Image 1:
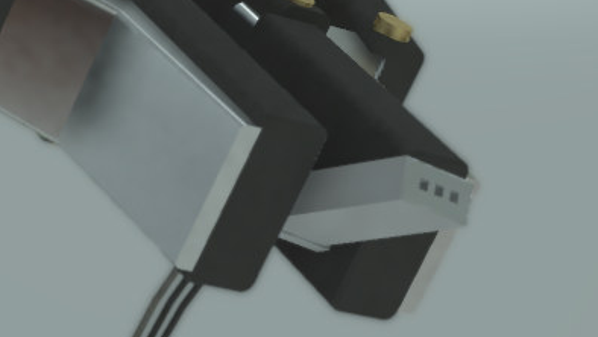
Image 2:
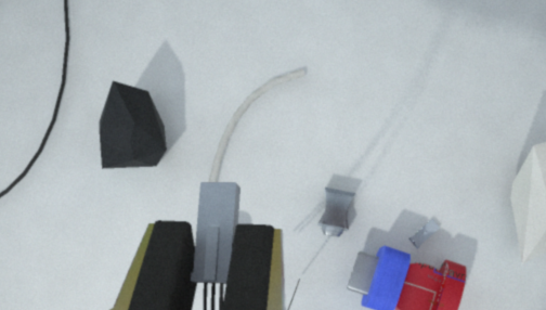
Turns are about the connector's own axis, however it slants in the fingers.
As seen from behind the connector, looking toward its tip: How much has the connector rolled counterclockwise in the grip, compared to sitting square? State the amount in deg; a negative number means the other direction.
7.2
